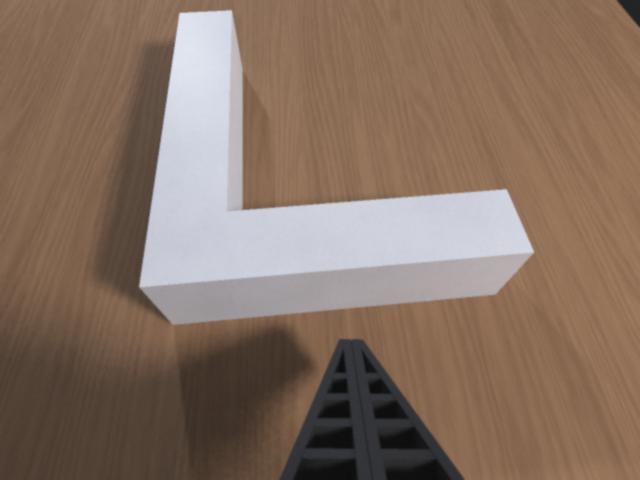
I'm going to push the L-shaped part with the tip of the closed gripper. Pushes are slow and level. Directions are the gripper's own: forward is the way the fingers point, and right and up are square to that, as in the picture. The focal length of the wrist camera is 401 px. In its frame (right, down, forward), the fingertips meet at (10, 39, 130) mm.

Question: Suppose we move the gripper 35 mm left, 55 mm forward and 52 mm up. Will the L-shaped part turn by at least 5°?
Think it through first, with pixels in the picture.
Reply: The push goes from (350, 360) to (262, 179).
In the picture, it goes mostly up.
The center of mass is at (264, 183). Projected to the push's height, it's at (263, 178).
The push's line passes through the center of mass.
Pushing up, through the center of mass, slides it with almost no turn.
Answer: No.
